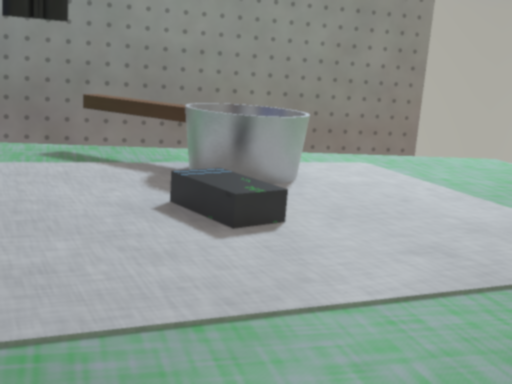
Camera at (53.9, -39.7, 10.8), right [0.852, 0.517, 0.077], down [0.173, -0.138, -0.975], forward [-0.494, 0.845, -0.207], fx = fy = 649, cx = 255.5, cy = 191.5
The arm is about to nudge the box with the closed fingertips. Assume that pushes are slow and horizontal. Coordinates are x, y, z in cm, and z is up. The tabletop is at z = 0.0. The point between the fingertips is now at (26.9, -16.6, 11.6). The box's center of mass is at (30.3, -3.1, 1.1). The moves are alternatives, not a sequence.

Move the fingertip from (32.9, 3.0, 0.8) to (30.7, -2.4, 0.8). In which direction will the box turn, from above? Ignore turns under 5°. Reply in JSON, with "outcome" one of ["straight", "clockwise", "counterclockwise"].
{"outcome": "straight"}

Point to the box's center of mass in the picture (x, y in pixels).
(226, 195)

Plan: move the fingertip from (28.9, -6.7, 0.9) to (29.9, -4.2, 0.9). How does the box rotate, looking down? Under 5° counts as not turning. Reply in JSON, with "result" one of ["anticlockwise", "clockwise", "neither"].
{"result": "neither"}

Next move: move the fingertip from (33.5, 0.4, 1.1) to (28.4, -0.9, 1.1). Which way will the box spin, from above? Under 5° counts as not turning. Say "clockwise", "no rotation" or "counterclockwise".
counterclockwise

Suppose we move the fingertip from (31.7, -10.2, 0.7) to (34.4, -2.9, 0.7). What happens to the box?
It slides, and turns counterclockwise by about 50° (seen from above).

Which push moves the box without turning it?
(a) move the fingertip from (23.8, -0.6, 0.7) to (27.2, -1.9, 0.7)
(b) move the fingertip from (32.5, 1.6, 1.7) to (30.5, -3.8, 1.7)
(a)
